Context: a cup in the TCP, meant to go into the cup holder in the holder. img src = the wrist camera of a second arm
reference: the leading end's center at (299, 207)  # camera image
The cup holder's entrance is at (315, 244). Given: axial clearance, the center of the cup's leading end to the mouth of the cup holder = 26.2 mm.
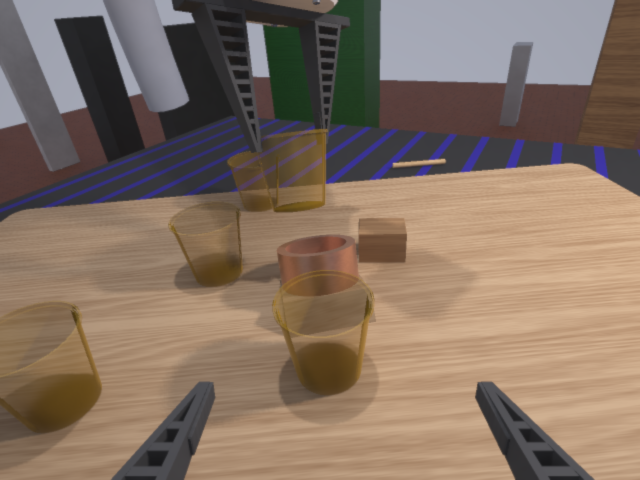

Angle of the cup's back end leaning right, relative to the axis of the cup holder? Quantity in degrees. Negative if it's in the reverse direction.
0
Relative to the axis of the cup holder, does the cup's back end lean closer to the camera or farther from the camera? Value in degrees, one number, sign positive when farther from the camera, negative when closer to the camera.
-1
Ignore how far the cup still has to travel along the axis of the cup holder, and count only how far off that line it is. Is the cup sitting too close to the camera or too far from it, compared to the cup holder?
Too far
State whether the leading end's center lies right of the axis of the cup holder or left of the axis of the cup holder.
Left
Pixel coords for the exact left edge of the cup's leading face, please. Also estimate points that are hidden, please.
(273, 210)
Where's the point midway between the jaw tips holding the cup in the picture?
(292, 148)
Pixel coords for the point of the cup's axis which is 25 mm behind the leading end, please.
(294, 171)
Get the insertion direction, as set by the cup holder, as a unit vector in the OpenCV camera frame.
[0.12, 0.96, 0.24]
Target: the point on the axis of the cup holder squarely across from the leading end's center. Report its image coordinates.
(311, 207)
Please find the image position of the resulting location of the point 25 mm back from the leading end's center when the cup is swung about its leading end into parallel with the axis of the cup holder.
(294, 171)
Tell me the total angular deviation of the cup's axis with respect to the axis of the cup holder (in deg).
1
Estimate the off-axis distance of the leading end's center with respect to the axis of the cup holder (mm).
12.8
